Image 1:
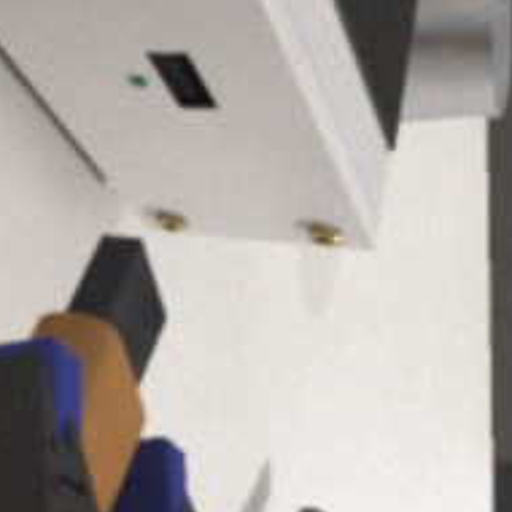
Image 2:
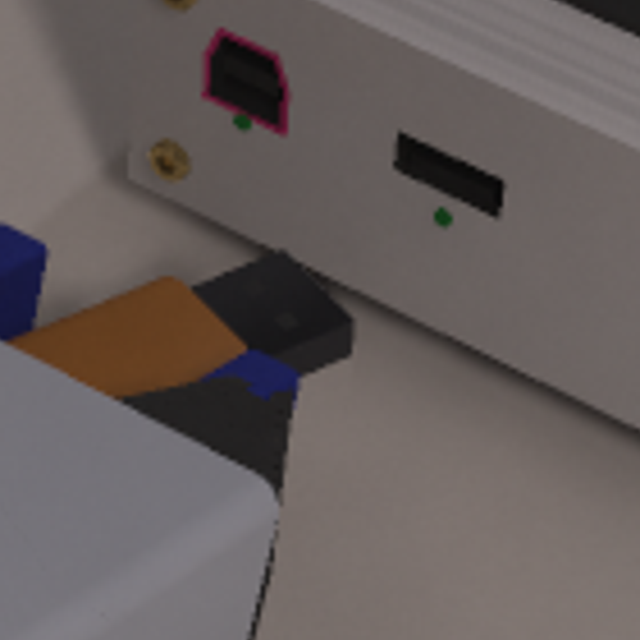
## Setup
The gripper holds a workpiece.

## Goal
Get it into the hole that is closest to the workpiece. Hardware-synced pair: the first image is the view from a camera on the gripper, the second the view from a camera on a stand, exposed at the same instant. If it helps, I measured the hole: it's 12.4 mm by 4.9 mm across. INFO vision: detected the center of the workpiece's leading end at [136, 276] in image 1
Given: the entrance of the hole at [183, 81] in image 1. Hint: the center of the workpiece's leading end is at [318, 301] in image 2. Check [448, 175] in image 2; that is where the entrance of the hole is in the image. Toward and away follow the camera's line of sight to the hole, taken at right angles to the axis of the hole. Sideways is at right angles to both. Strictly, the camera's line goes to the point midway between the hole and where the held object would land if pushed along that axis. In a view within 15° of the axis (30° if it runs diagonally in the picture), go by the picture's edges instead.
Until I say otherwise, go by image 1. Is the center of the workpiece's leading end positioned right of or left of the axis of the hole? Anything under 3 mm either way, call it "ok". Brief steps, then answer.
Tip at [136, 276], hole at [183, 81]
Gap along the axis ≈ 23.0 mm
Pushed straight in, it lands at [182, 81]
Its miss has a component of 0.2 px left
Scale that way ≈ 9.13 px/mm
Offset = 0.2 / 9.13 = 0.0 mm
Answer: ok
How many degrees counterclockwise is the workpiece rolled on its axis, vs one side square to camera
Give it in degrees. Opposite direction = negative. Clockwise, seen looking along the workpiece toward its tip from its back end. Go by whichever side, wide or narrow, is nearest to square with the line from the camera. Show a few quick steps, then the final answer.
Across its tip, its midline runs from [116, 273] to [156, 278]
Square to the camera, that would run from [116, 266] to [156, 285]
So it's rolled about 29° counterclockwise
Answer: 29
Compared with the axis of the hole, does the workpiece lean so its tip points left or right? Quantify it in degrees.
Right, 8°
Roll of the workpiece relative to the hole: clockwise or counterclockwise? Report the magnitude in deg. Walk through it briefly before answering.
Across its tip, its midline runs from [116, 273] to [156, 278]
Matched to the hole, that would run from [116, 273] to [156, 278]
So it's rolled about 0°
Answer: 0°
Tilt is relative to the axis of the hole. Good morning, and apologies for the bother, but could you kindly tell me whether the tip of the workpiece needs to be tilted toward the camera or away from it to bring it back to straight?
Toward
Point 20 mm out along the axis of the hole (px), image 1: [142, 248]
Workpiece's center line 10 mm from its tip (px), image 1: [102, 351]
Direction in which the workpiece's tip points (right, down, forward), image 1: [0.37, -0.64, 0.68]
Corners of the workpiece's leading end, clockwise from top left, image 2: [283, 246], [357, 320], [353, 356], [280, 282]
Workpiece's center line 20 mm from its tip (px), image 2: [141, 376]
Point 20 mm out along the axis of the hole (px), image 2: [336, 284]
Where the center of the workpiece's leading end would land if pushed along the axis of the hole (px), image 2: [448, 175]
